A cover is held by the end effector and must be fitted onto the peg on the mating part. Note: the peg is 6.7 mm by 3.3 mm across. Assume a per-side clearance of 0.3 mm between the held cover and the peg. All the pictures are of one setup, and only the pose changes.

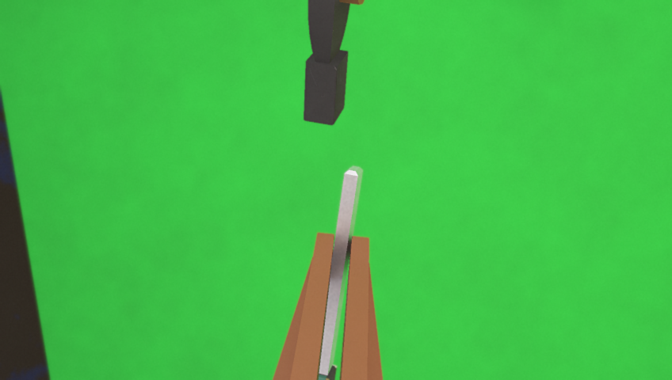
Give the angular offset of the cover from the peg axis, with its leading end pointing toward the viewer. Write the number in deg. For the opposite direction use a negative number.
-16
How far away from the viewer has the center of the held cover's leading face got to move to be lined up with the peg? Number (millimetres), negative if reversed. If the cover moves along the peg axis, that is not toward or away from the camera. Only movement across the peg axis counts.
0.6
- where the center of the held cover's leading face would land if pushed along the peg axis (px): (317, 163)

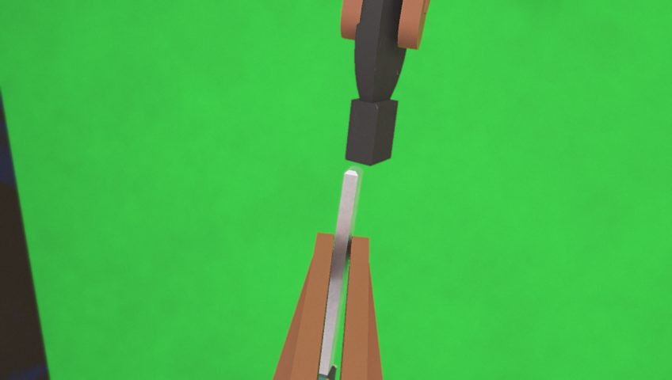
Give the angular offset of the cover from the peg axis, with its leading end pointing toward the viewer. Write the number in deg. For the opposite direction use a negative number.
-2
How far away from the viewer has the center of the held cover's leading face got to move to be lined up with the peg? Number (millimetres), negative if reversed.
0.3
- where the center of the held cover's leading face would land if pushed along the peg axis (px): (366, 170)

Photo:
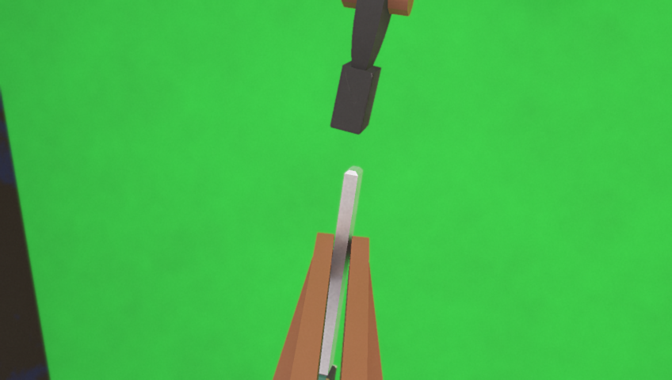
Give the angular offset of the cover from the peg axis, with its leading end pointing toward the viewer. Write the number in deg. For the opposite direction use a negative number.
-4
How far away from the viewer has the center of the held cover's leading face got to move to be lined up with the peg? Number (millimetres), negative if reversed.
2.0
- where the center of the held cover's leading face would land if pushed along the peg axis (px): (343, 168)

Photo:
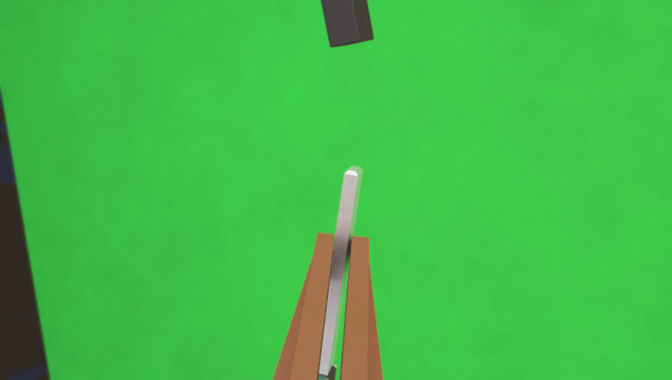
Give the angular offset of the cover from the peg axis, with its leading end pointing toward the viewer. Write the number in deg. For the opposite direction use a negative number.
4
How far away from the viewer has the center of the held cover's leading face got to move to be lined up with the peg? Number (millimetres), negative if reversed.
4.2
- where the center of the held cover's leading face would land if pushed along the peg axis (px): (334, 169)

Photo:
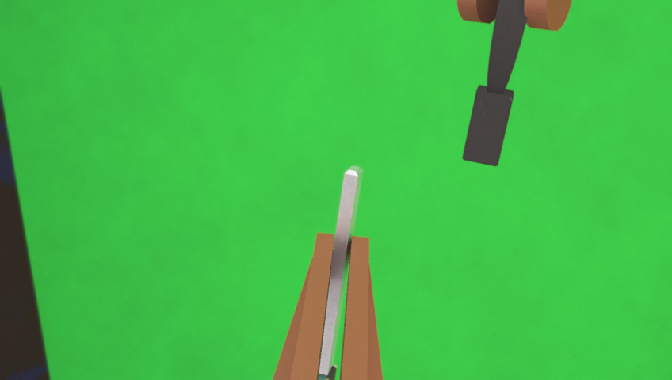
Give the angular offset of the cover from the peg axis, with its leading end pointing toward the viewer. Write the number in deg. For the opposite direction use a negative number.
-2
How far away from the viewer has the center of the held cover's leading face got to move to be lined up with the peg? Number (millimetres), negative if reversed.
15.2
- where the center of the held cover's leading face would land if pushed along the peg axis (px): (471, 205)

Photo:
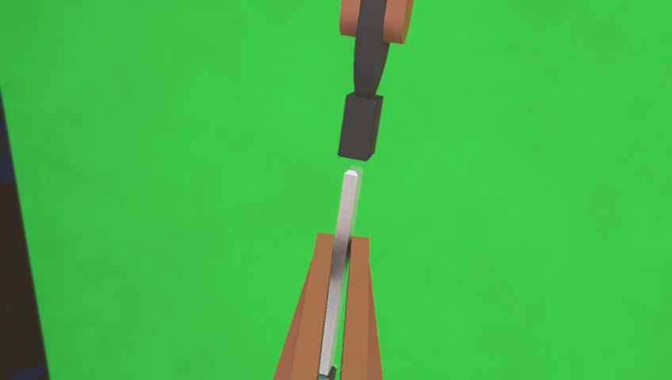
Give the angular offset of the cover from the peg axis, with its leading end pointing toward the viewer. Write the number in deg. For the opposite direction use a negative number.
0
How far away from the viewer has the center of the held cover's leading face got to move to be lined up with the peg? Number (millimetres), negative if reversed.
0.0
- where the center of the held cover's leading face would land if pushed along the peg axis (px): (354, 168)
